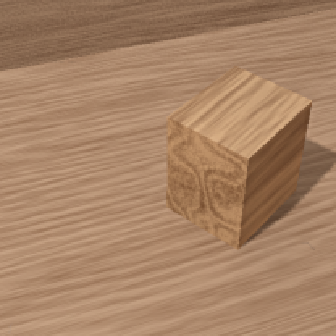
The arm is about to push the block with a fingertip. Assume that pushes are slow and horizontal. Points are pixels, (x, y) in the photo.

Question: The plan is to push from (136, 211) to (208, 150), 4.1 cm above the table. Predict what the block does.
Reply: It slides, and turns clockwise by about 15° (seen from above).
